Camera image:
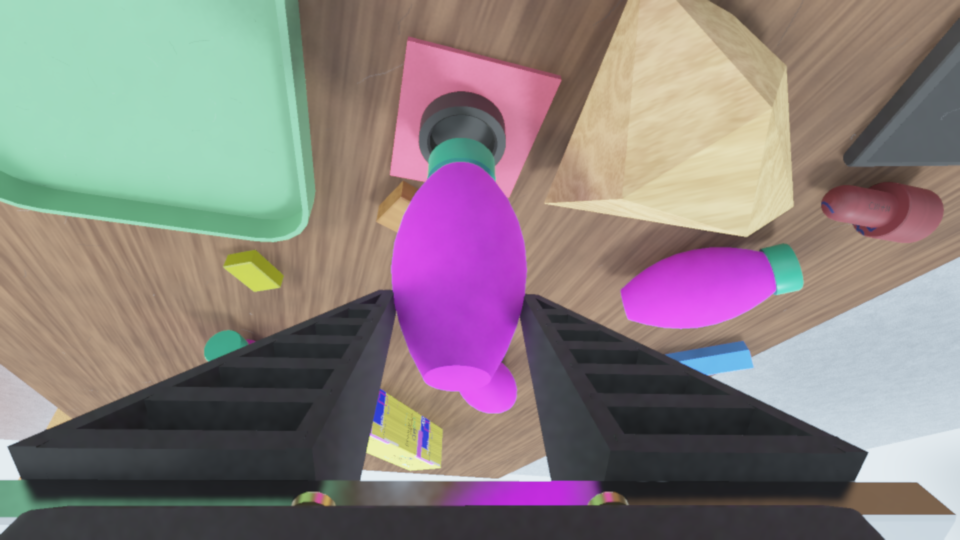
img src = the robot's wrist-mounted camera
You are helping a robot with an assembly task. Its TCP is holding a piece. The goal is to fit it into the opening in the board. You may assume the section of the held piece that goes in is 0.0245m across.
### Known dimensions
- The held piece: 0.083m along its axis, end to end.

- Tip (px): (461, 163)
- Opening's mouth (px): (462, 144)
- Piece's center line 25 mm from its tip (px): (460, 213)
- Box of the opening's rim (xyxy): [429, 117, 494, 169]
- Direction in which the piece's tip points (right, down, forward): [-0.01, -0.81, 0.58]
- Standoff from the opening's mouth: 10.5 mm
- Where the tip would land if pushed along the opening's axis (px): (462, 145)
